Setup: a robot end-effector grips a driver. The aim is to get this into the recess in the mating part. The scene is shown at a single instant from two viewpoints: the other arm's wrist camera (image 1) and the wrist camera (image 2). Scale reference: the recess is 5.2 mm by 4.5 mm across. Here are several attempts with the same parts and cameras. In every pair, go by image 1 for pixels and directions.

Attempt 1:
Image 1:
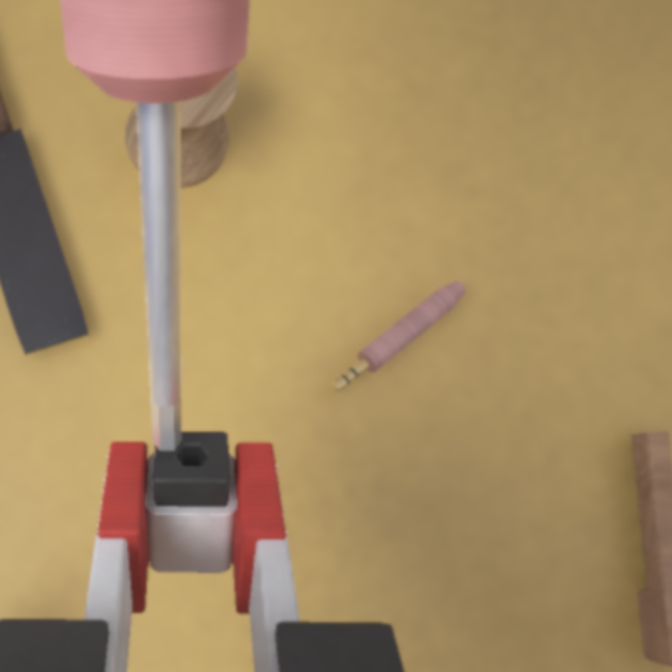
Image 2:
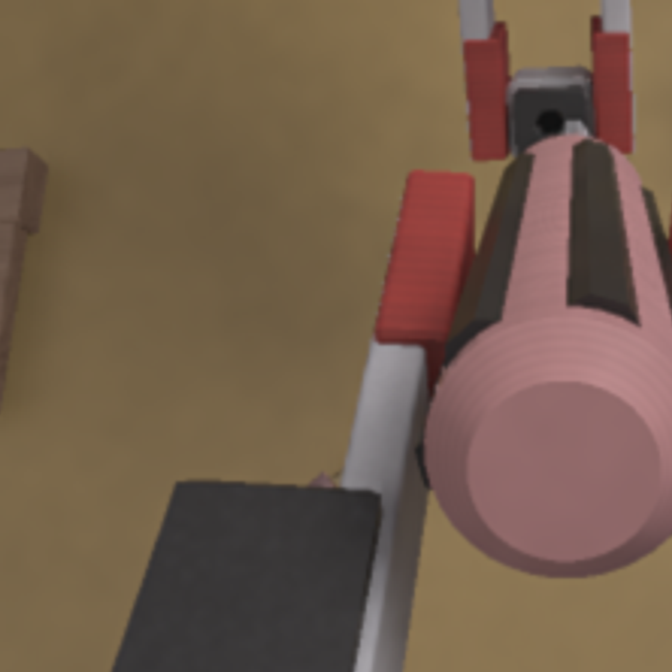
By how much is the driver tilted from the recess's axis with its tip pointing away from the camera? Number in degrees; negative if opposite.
0
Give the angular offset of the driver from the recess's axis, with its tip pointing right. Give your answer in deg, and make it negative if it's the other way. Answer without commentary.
0
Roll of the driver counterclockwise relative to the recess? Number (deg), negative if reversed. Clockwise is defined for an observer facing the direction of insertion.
3
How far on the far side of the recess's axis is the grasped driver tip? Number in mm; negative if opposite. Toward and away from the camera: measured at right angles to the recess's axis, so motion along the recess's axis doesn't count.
1.4

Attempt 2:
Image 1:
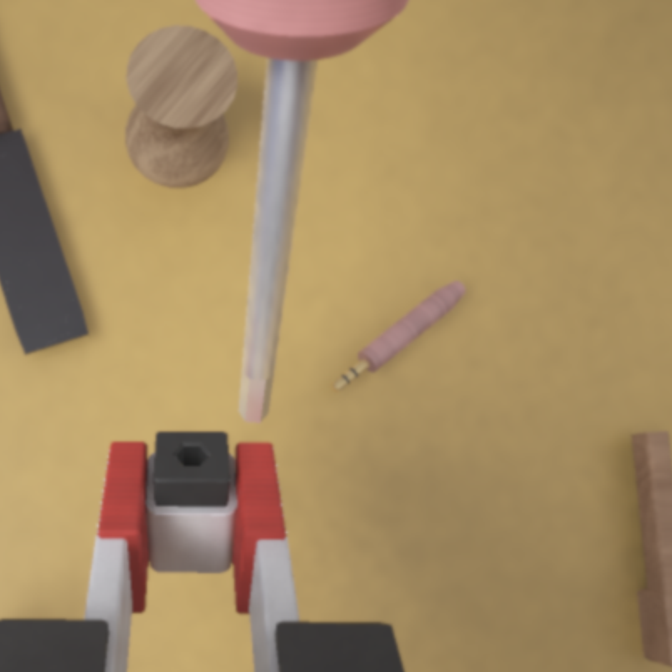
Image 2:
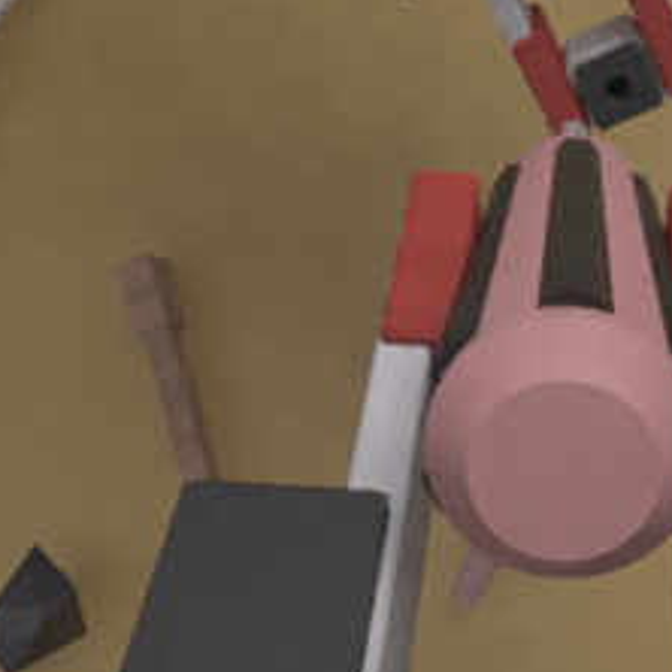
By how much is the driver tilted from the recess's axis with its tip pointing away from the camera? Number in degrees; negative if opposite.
7
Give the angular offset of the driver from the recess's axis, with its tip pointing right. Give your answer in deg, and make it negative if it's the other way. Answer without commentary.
0
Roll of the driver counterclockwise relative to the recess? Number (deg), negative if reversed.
-7
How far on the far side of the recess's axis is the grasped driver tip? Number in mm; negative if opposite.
2.1

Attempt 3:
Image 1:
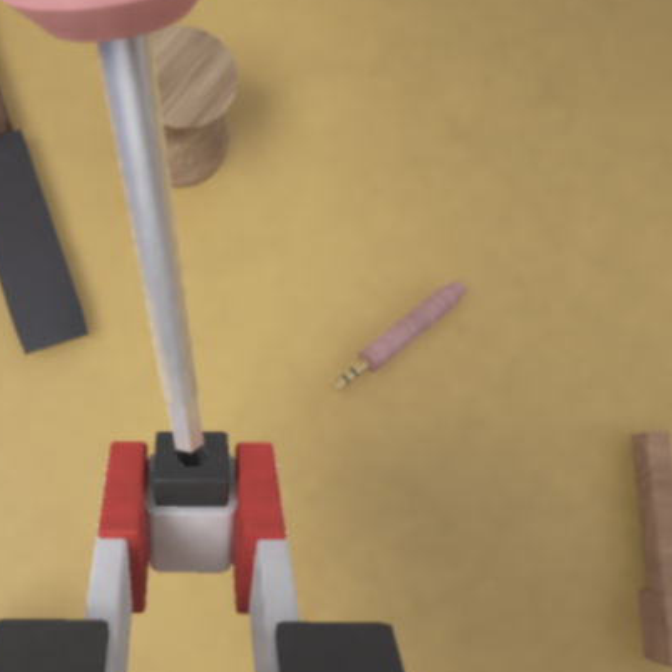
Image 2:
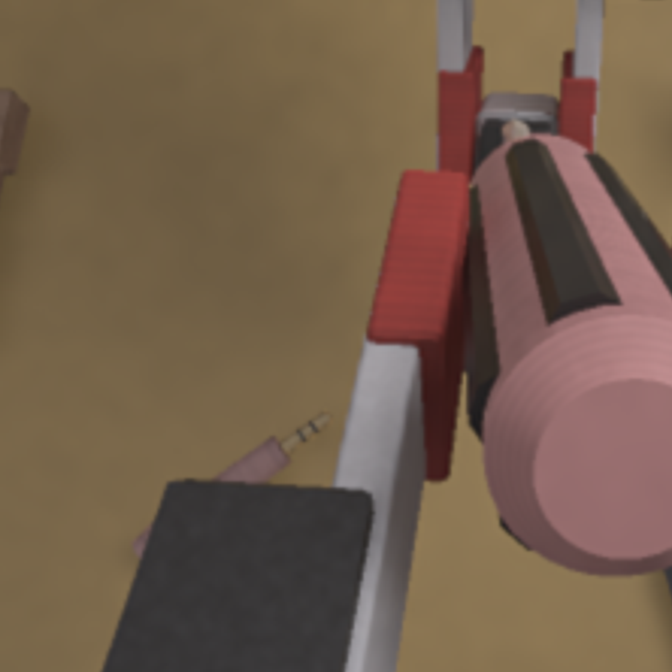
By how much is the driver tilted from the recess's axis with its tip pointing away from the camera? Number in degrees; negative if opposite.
4
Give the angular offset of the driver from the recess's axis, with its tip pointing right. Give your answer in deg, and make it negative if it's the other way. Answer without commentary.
6
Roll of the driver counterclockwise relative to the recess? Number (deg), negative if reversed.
-20
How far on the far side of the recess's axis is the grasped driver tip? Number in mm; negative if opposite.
-7.3
